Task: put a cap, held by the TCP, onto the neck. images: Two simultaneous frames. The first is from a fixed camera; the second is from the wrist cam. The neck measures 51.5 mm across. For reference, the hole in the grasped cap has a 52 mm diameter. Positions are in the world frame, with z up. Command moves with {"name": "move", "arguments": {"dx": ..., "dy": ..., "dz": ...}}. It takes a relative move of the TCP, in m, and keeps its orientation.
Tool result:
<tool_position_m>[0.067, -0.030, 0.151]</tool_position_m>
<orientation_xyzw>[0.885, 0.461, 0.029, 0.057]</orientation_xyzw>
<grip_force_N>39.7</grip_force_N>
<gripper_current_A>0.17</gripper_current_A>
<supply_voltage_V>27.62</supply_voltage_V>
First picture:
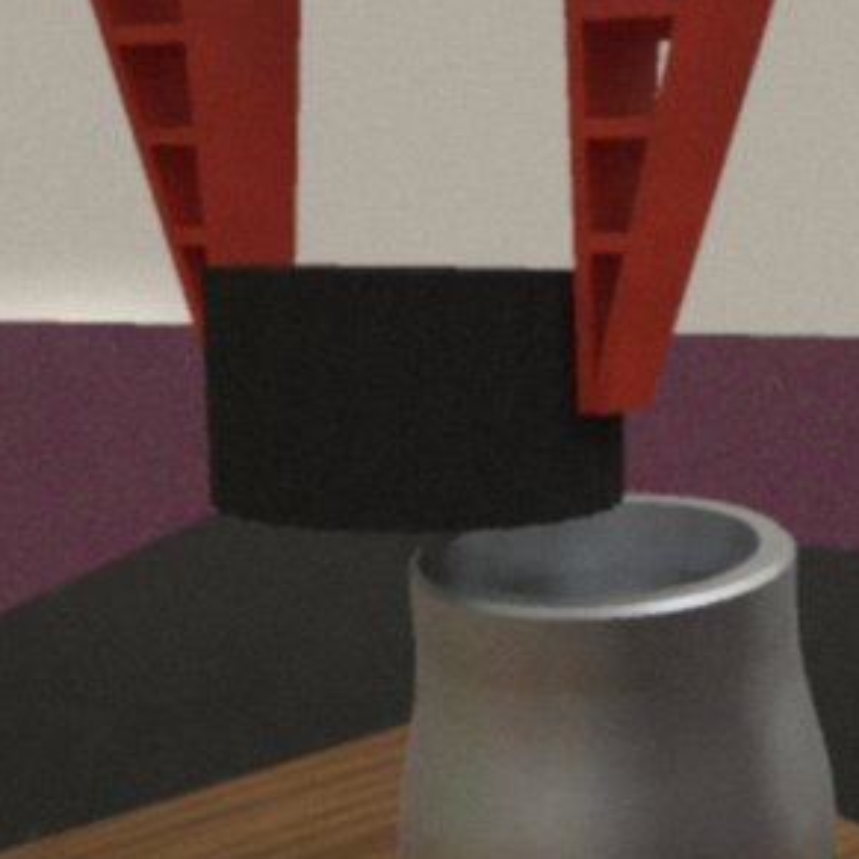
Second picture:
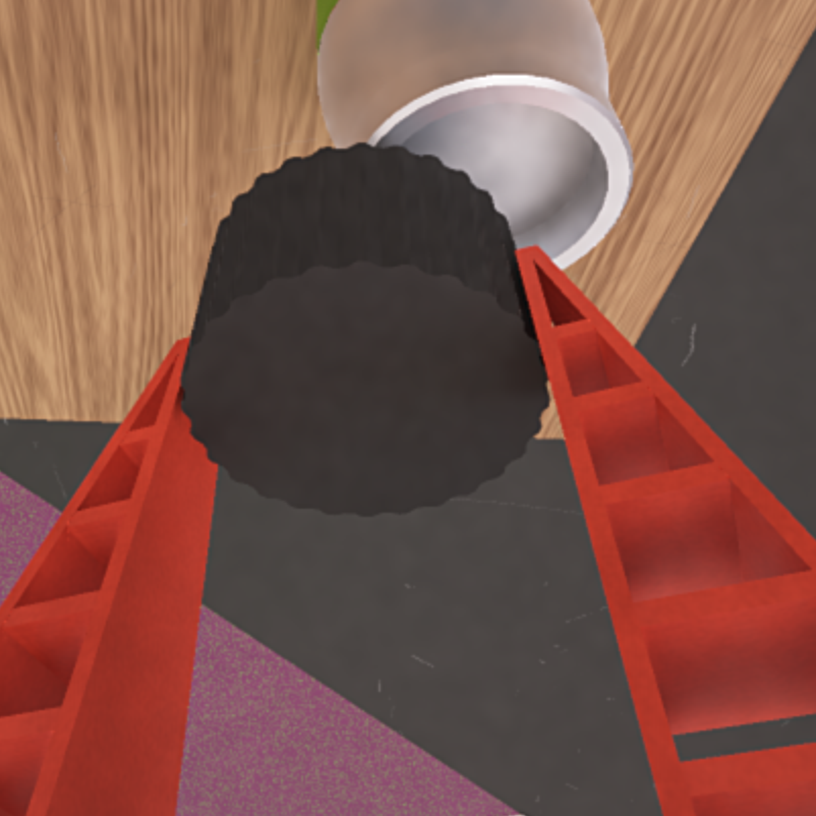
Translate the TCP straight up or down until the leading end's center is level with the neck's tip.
{"name": "move", "arguments": {"dx": 0.000, "dy": 0.000, "dz": -0.006}}
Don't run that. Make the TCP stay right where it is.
{"name": "move", "arguments": {"dx": 0.000, "dy": 0.000, "dz": 0.000}}
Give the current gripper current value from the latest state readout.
0.17 A
